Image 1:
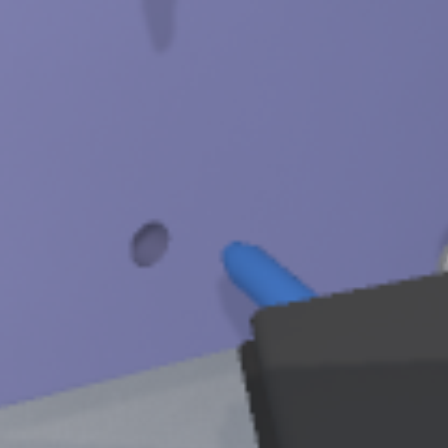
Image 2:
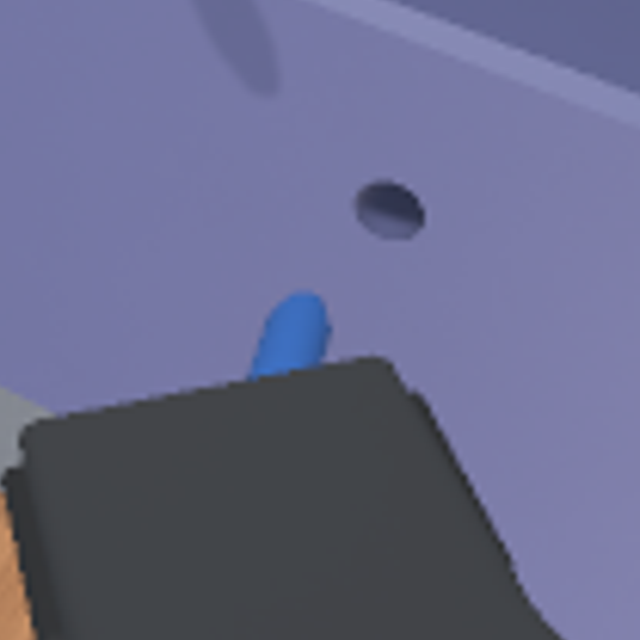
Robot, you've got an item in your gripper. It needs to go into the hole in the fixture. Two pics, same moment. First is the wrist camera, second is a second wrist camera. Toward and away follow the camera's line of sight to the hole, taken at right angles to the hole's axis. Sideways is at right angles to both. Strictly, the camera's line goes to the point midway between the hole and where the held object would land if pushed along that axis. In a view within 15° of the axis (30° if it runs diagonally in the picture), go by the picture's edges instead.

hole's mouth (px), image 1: (149, 244)
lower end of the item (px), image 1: (233, 253)
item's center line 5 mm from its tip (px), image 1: (260, 277)
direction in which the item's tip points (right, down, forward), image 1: [-0.41, -0.39, 0.83]
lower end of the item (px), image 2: (305, 307)
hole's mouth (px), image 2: (389, 211)
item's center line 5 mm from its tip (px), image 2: (292, 346)
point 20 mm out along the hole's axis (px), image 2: (293, 369)
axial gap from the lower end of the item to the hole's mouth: 11 mm
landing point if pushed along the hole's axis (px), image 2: (354, 227)
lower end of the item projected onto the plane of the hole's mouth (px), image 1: (166, 218)
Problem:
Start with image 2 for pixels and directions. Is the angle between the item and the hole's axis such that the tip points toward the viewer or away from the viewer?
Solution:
away
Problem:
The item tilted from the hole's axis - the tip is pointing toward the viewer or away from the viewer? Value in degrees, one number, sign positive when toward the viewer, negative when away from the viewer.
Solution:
-7
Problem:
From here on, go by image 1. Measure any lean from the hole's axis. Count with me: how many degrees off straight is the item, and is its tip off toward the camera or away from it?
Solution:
5 degrees, away from the camera.
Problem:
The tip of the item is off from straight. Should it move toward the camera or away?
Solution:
toward
